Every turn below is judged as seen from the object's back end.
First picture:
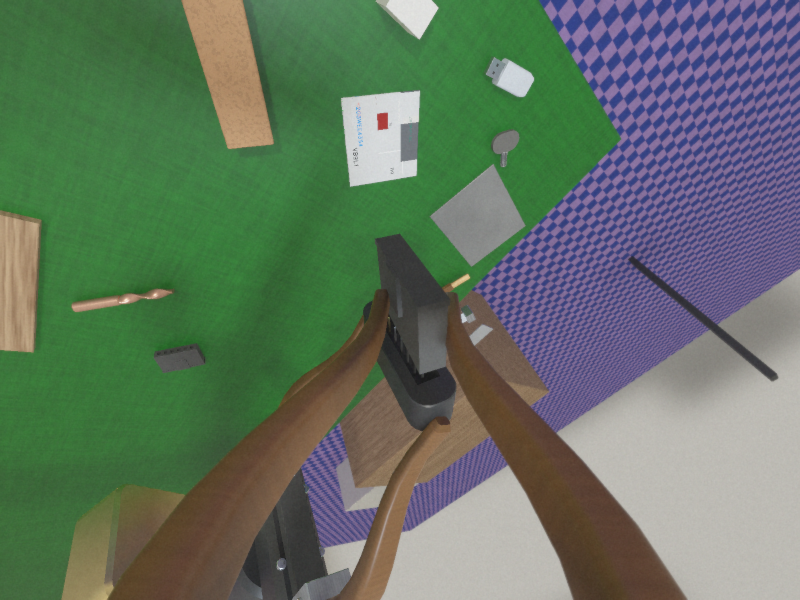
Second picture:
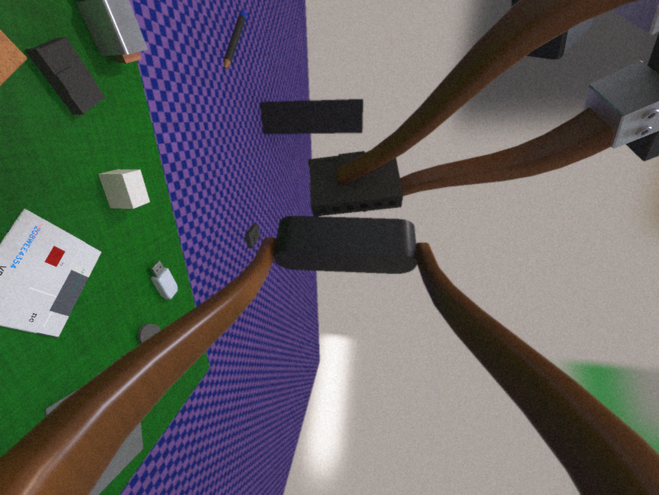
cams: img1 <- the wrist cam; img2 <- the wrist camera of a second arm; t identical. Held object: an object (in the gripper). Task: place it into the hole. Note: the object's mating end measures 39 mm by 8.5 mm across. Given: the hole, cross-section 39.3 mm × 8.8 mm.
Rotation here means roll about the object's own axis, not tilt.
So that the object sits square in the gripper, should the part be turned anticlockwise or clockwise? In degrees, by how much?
Clockwise, 22.4 deg
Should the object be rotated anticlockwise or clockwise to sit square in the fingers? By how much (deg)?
Clockwise, 22.4 deg
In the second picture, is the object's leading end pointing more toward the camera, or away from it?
Toward
